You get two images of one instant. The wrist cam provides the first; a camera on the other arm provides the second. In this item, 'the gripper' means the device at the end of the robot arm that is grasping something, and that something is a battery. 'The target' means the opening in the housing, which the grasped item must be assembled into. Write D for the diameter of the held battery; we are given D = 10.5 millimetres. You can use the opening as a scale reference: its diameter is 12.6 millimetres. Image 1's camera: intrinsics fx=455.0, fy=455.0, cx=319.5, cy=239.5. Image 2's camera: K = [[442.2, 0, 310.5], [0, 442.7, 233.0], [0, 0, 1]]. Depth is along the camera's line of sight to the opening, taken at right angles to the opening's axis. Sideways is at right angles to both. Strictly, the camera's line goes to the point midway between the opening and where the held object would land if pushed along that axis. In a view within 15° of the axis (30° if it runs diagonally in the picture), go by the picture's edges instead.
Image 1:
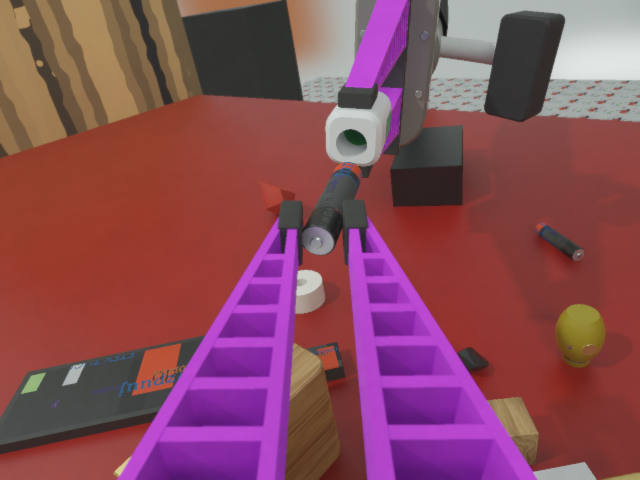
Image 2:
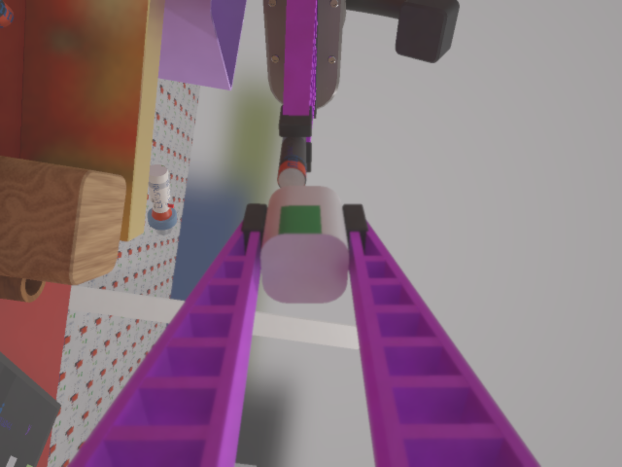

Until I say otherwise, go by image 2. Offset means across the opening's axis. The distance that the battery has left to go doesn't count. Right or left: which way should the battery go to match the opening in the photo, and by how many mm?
Right, 3 mm
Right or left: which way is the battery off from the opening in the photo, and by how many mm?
Left, 3 mm
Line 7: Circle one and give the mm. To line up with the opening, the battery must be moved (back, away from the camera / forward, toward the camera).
Back, away from the camera, 3 mm
